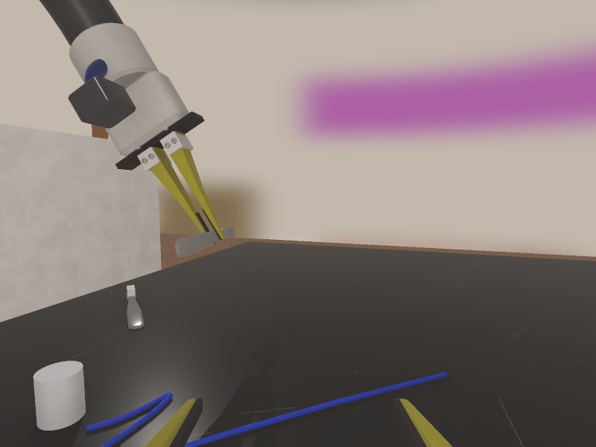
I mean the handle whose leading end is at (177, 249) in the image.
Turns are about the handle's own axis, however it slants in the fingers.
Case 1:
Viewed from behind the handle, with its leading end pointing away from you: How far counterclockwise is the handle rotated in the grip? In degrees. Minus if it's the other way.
24
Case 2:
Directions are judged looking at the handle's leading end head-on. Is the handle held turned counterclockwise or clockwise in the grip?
clockwise
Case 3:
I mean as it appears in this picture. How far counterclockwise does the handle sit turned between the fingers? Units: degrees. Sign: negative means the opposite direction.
-24
